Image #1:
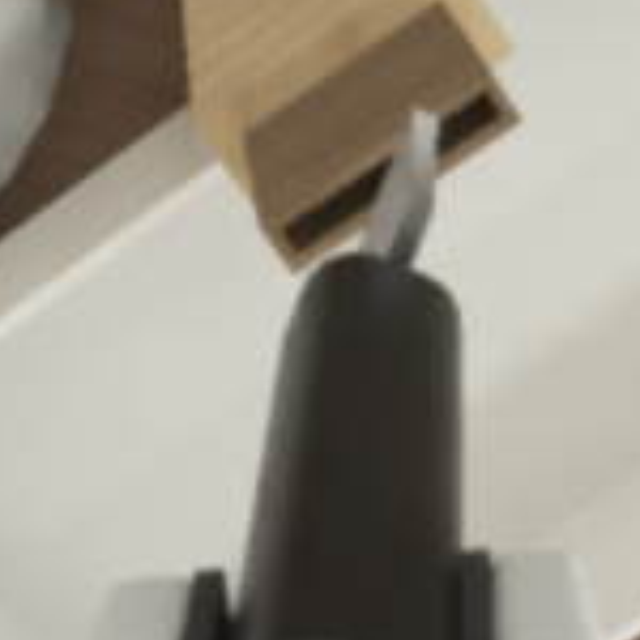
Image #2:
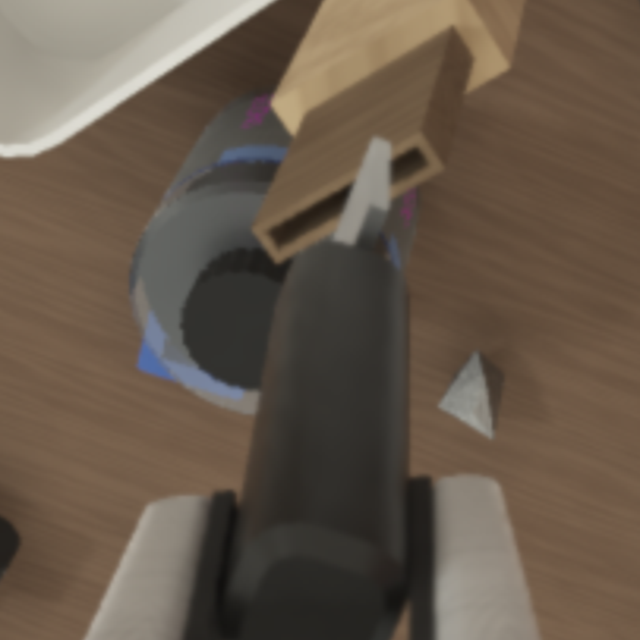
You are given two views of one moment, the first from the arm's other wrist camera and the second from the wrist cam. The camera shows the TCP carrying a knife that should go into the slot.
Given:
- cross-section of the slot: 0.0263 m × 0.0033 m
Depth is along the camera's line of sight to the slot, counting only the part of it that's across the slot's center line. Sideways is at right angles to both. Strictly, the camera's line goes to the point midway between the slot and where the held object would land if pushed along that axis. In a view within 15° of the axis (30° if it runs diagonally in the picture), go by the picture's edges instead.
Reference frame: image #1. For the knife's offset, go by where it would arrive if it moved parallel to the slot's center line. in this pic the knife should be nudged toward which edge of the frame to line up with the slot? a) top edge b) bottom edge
a
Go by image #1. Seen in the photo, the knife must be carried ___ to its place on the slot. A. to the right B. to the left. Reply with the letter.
A
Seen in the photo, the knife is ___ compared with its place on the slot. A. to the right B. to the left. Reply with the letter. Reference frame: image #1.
B
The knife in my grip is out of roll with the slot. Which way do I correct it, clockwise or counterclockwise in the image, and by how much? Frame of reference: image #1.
Clockwise, by 35°.
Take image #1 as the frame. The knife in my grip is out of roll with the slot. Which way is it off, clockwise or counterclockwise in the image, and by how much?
Counterclockwise, by 35°.
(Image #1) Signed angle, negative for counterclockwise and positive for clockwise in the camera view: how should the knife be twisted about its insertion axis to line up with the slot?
35°
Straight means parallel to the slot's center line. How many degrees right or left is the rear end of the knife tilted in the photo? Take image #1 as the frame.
7° left.
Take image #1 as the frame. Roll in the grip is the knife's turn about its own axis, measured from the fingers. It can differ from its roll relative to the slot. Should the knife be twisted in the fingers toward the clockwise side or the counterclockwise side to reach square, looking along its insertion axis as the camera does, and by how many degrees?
the counterclockwise side, 26 degrees
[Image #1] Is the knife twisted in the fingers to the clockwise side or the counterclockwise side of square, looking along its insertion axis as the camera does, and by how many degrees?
the clockwise side, 26 degrees
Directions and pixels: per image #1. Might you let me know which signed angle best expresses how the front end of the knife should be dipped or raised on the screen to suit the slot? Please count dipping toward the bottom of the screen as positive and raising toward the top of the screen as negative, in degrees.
+5°
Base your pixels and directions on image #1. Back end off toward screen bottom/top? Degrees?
Toward screen bottom, 5°
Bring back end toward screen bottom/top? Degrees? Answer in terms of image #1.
Toward screen top, 5°
